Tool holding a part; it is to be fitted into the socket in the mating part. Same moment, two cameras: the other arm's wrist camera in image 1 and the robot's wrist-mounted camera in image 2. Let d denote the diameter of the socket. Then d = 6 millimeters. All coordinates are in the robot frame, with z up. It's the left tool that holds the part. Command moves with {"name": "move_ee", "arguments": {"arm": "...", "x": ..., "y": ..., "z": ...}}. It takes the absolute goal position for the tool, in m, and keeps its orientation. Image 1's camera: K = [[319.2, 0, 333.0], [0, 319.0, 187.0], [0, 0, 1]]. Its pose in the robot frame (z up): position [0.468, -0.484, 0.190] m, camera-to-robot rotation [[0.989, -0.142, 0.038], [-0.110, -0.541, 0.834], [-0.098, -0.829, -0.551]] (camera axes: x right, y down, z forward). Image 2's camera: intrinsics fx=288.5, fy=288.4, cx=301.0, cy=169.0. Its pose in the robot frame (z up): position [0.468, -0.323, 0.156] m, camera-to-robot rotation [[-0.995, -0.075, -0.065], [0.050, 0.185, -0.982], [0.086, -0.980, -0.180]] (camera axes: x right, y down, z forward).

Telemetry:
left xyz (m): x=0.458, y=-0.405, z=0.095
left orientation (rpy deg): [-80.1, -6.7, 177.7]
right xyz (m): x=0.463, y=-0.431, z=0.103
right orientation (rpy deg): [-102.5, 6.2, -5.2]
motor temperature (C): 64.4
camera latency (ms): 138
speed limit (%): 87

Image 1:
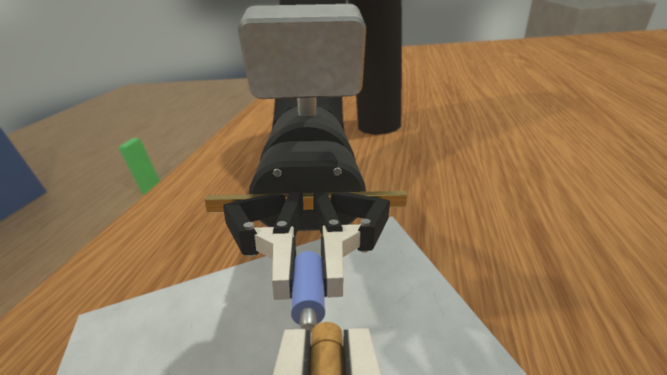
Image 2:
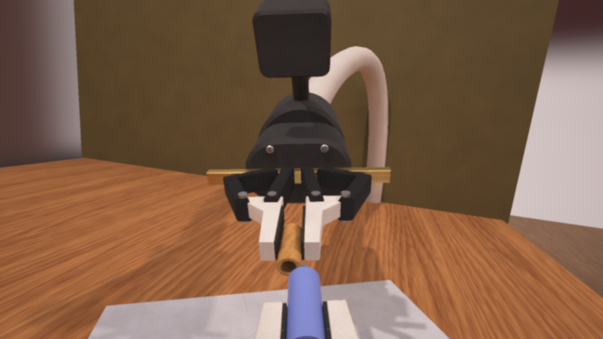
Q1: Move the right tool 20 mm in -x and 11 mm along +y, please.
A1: {"name": "move_ee", "arguments": {"arm": "right", "x": 0.443, "y": -0.420, "z": 0.103}}
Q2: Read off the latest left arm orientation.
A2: [-80.1, -6.7, 177.7]
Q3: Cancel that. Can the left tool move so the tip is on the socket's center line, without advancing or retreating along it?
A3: {"name": "move_ee", "arguments": {"arm": "left", "x": 0.464, "y": -0.406, "z": 0.094}}
